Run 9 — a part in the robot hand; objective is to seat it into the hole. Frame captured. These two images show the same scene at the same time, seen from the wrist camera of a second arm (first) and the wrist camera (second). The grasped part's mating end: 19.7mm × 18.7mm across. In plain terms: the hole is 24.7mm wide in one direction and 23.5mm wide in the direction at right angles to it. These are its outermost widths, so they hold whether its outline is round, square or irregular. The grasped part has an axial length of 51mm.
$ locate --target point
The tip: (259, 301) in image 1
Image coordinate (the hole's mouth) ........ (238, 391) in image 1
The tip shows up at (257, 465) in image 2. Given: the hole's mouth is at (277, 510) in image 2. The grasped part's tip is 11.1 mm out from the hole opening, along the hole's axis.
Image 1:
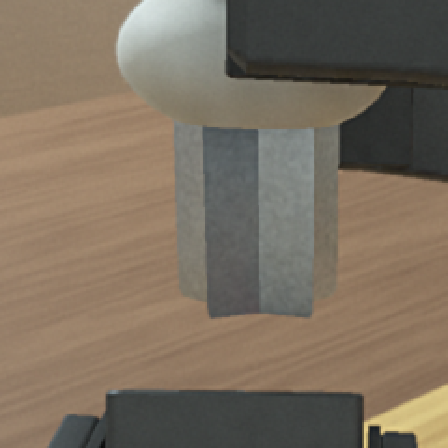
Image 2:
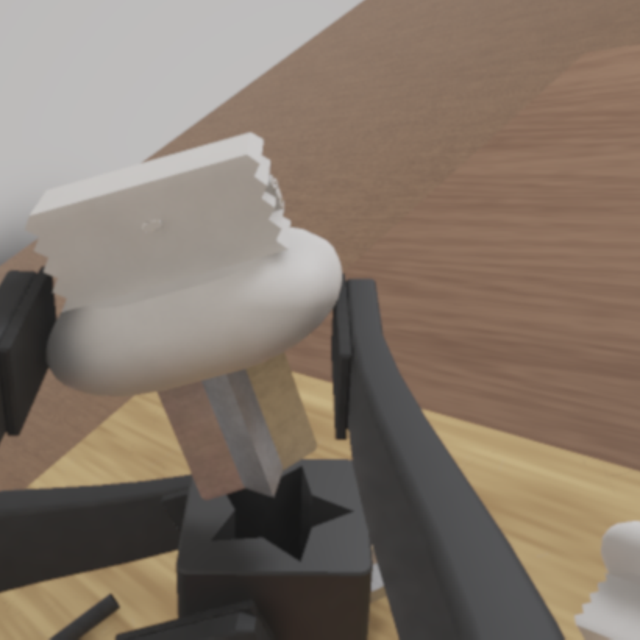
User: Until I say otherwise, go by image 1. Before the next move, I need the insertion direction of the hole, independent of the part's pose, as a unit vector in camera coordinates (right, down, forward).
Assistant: [-0.01, 1.00, 0.02]
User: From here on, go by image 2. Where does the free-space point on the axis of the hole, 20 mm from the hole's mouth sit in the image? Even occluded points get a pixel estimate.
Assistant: (279, 410)
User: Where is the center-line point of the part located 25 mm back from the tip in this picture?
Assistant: (205, 333)
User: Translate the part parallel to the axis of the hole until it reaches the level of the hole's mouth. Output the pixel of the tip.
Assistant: (256, 520)
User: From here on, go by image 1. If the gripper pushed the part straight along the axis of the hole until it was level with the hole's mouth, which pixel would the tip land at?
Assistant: (258, 391)
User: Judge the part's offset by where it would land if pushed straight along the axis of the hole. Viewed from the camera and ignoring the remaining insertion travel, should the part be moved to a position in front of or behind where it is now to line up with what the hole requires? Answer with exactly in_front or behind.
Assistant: behind
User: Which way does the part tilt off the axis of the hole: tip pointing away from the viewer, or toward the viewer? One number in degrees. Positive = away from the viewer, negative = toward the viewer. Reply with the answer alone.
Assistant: 18
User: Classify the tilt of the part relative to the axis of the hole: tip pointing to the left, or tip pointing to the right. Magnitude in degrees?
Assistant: 1° right
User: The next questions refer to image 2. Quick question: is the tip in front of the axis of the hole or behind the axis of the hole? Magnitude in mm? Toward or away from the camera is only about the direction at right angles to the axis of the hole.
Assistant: 2 mm in front
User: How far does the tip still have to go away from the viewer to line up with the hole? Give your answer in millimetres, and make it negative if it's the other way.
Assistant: 2
